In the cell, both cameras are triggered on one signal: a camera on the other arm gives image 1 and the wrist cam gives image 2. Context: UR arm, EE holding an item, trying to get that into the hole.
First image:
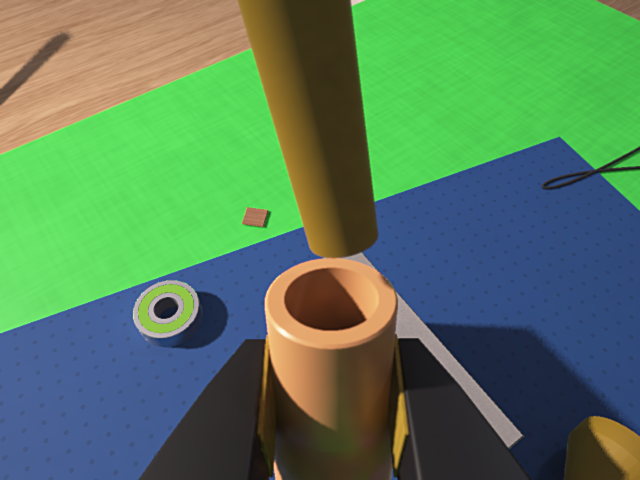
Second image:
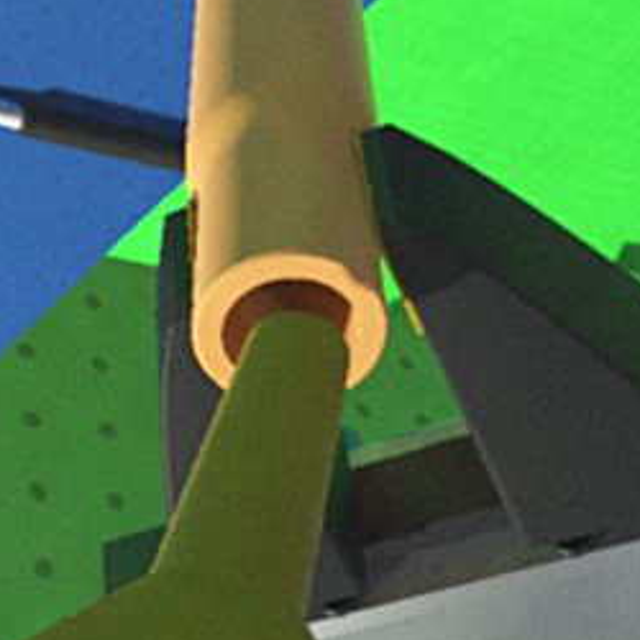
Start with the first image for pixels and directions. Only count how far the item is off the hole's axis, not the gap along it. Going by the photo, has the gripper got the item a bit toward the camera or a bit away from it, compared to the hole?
A bit away from the camera, 3 mm.

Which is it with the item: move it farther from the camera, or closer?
Move it closer to the camera, 3 mm.

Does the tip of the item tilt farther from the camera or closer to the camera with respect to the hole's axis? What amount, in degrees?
Closer, 5 degrees

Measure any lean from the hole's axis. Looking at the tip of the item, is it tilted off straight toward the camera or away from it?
Toward

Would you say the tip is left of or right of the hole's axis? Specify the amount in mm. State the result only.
Right, 2 mm

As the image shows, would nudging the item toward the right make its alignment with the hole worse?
Yes

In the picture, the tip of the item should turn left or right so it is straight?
left

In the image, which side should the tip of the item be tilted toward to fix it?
Left
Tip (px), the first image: (343, 239)
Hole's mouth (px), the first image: (331, 296)
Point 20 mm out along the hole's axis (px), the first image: (329, 179)
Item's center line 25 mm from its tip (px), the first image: (308, 64)
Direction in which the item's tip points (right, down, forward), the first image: [0.20, 0.85, 0.48]
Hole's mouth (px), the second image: (289, 334)
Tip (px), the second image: (297, 355)
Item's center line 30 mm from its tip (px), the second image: (232, 577)
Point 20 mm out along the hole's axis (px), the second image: (294, 466)
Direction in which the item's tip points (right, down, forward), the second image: [0.29, -0.68, 0.67]
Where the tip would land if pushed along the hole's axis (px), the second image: (295, 304)
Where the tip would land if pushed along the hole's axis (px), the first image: (343, 282)

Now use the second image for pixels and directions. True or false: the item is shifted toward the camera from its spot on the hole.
True
